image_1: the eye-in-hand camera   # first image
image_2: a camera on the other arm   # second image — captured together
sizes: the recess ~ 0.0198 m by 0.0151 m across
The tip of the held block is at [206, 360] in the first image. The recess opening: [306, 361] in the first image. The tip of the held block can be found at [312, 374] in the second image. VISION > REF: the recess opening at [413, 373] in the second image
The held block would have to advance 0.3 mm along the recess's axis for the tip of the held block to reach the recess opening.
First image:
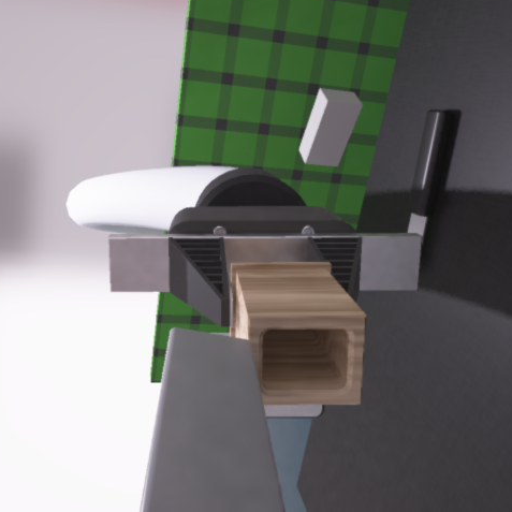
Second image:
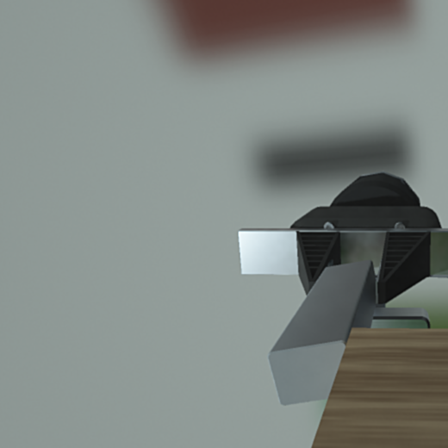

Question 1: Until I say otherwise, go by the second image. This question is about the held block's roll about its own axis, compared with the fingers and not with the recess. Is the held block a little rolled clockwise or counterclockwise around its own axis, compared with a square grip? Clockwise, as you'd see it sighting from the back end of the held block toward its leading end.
Clockwise
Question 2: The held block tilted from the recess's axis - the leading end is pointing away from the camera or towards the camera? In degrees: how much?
0°
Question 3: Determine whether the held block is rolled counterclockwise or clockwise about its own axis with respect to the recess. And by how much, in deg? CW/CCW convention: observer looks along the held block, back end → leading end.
10° clockwise
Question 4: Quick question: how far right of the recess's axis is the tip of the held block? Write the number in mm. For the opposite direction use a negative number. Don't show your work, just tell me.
-22.1
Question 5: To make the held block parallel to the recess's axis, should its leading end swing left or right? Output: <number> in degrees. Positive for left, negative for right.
1
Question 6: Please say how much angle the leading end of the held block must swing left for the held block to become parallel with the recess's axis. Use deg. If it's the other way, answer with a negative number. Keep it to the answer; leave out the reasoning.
1
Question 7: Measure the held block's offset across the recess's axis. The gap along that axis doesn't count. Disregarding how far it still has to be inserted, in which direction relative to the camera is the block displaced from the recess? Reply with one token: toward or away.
away
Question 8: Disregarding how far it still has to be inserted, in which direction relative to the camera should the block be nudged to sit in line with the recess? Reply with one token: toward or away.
toward
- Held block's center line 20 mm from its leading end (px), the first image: [206, 409]
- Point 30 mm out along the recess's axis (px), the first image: [342, 444]
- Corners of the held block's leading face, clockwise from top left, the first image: [171, 325], [251, 339], [240, 394], [161, 381]
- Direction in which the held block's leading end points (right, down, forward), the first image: [0.00, -0.19, 0.98]
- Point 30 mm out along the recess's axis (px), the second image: [413, 316]
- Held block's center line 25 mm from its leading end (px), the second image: [333, 324]
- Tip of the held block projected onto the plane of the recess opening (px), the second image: [311, 375]
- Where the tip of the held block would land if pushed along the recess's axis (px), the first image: [206, 359]
